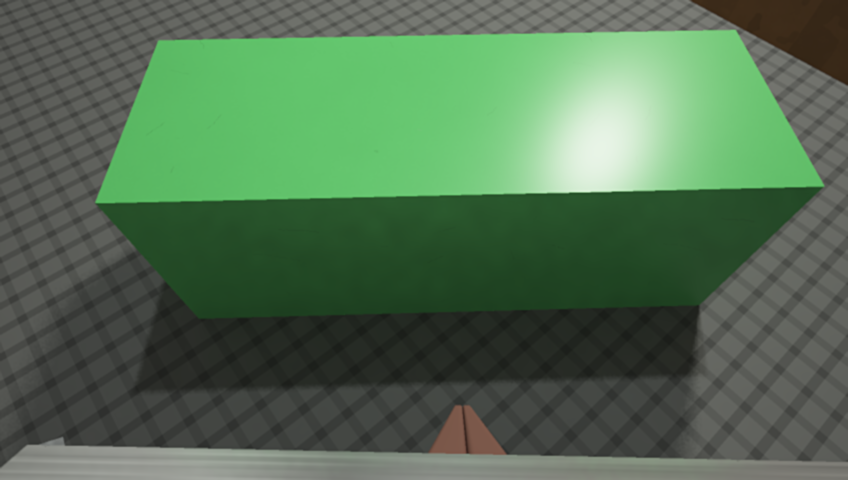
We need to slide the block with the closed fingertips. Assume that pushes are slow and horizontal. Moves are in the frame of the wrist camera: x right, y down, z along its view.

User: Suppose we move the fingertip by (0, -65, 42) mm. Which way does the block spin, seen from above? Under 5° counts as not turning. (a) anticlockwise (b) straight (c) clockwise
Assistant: b

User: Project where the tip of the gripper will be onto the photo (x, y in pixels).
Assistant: (452, 190)

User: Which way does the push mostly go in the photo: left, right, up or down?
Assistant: up

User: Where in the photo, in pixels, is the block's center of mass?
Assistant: (450, 183)

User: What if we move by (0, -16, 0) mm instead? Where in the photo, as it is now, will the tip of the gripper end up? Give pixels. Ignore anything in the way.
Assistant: (462, 354)
